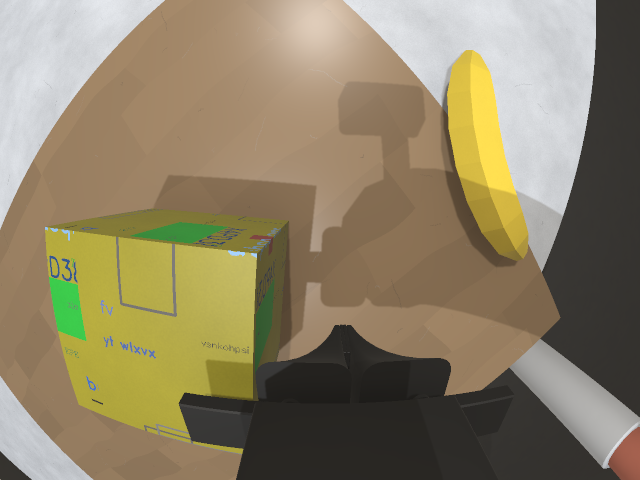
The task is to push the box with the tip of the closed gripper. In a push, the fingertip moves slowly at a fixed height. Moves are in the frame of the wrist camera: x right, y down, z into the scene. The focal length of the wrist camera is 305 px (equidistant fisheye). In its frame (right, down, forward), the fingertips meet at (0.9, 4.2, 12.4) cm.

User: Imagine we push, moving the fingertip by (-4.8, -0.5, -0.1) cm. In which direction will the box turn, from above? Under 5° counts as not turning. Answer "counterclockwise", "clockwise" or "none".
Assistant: none

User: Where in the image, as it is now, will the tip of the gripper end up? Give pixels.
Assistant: (229, 325)

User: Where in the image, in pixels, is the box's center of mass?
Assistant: (184, 308)
